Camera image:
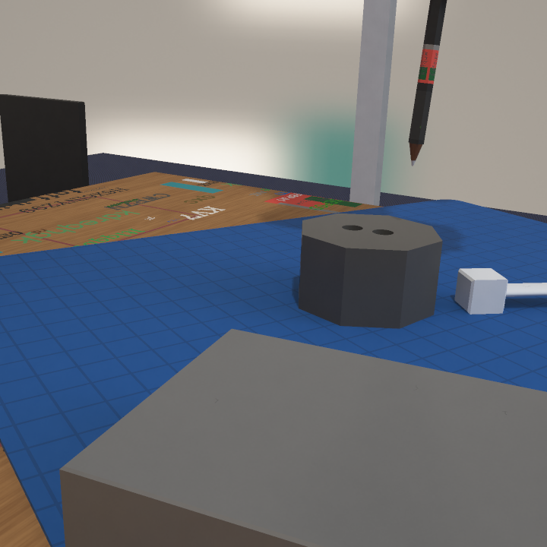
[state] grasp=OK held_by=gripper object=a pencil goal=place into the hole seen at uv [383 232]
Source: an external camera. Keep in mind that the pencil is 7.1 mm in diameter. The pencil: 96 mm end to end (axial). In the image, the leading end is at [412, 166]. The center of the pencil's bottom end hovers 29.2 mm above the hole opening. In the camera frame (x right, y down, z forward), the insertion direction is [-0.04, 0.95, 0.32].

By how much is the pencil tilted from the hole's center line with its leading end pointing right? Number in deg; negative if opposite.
-3
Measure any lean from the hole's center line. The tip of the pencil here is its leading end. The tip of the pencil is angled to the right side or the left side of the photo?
It is angled to the left side.
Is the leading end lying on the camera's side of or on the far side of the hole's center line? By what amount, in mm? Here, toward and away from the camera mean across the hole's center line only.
11 mm to the far side
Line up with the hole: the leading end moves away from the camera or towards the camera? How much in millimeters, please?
11 mm towards
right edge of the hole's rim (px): [393, 233]
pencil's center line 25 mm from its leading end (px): [421, 109]
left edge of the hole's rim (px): [372, 231]
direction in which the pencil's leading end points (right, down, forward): [-0.10, 0.95, 0.30]
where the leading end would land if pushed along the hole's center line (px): [406, 228]
